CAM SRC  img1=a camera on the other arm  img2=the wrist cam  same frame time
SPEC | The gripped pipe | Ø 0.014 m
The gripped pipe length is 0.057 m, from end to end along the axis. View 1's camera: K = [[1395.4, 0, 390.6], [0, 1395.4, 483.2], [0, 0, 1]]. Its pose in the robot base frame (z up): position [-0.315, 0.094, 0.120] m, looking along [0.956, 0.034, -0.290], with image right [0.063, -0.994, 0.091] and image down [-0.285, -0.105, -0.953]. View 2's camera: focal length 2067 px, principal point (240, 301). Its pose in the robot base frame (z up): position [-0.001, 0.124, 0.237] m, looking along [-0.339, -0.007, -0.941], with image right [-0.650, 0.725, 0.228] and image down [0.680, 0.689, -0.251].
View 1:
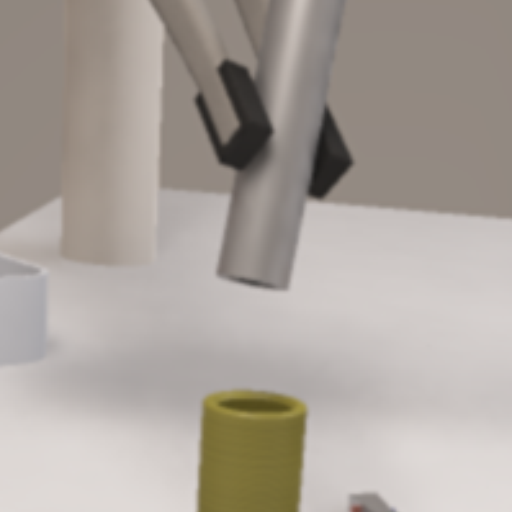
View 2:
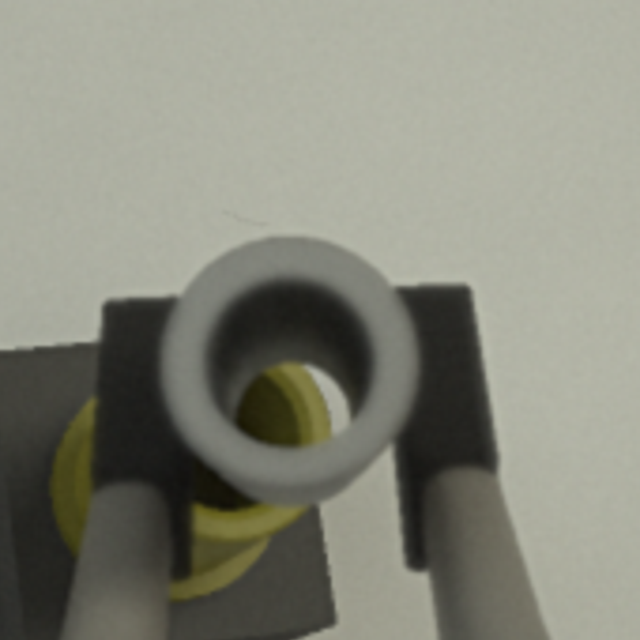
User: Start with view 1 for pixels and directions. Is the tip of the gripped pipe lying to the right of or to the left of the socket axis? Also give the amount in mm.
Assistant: left, 2.0 mm
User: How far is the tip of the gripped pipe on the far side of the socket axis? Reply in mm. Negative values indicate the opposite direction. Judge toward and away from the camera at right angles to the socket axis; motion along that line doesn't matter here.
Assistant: 2.7
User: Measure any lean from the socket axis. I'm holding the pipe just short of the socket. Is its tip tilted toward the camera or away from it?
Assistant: Toward the camera.
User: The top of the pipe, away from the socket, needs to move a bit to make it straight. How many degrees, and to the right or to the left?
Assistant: 7° to the left
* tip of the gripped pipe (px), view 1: (252, 282)
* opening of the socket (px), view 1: (255, 402)
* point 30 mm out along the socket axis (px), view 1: (265, 245)
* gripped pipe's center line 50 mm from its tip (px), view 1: (303, 21)
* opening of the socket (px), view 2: (228, 433)
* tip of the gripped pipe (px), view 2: (292, 421)
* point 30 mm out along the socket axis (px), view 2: (313, 360)
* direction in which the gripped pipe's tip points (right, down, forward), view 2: [0.03, 0.11, 0.99]
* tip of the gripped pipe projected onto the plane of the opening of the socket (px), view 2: (230, 469)
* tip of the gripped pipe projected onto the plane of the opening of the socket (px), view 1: (245, 398)
